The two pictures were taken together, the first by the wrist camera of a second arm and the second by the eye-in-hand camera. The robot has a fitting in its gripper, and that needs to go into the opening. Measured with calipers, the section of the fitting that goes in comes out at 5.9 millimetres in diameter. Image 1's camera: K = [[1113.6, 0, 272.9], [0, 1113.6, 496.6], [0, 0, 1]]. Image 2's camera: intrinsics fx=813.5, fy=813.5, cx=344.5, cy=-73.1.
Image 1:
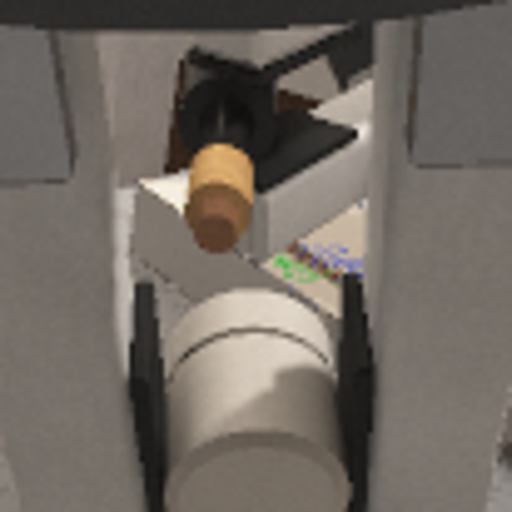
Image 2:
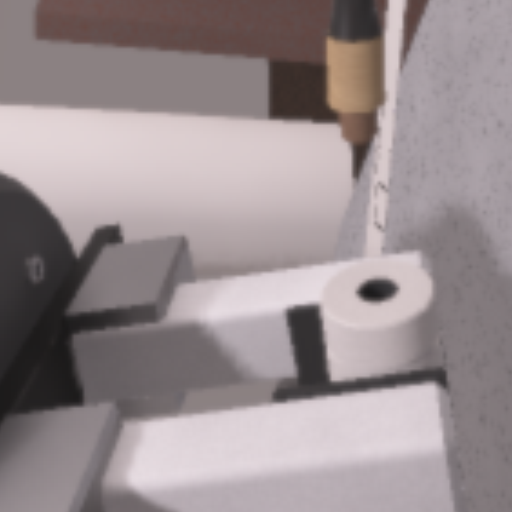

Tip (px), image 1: [215, 234]
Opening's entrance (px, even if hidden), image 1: [249, 355]
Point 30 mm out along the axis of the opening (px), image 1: [241, 213]
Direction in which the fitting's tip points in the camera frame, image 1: [-0.01, 0.66, -0.75]
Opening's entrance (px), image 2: [377, 290]
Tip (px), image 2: [358, 135]
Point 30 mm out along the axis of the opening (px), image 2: [356, 112]
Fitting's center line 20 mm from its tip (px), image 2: [354, 16]
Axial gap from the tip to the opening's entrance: 2.48 cm
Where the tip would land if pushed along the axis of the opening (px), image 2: [376, 277]
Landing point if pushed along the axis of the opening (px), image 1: [218, 355]
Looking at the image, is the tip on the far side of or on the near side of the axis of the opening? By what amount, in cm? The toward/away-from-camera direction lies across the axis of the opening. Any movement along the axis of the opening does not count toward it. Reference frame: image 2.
Far side, 0.35 cm
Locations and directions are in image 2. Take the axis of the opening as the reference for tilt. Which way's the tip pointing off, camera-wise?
Away from the camera.
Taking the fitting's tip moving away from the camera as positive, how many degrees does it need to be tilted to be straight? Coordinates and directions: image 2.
-4°
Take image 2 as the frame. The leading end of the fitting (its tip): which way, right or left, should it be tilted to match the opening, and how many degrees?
Right, 4°
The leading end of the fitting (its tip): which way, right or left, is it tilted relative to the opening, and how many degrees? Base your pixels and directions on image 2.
Left, 4°
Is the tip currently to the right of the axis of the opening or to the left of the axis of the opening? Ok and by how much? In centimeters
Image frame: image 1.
Left, 0.35 cm
